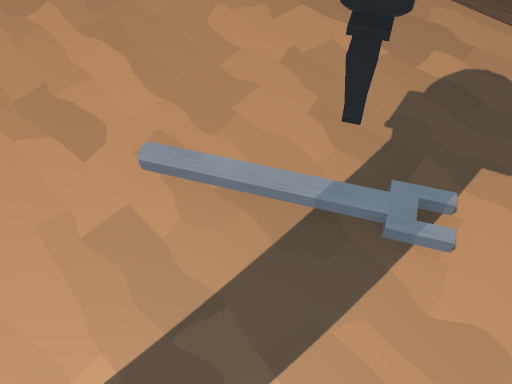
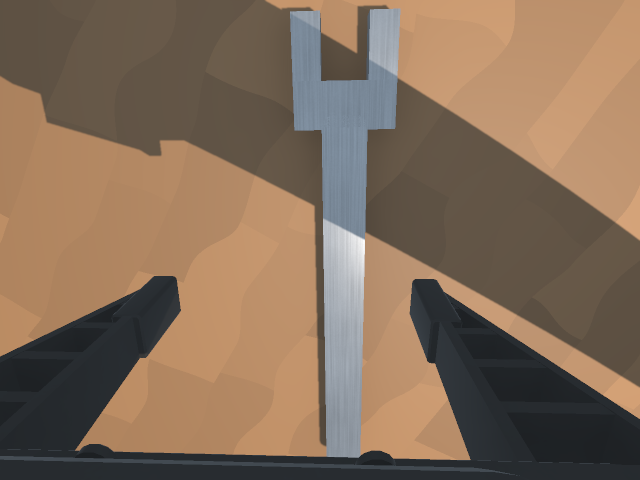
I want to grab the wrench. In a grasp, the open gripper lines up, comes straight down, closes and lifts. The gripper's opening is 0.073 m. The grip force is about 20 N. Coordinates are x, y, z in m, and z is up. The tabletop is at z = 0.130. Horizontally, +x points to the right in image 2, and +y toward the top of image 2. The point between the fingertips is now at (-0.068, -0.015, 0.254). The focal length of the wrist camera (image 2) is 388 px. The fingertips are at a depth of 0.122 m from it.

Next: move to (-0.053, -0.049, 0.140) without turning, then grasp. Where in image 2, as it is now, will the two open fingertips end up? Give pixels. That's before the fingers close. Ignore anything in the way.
(277, 259) and (395, 260)

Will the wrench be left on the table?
No.

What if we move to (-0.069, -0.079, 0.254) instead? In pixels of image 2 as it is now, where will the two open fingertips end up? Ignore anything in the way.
(197, 448) and (395, 453)

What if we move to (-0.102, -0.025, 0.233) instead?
(114, 291) and (306, 294)
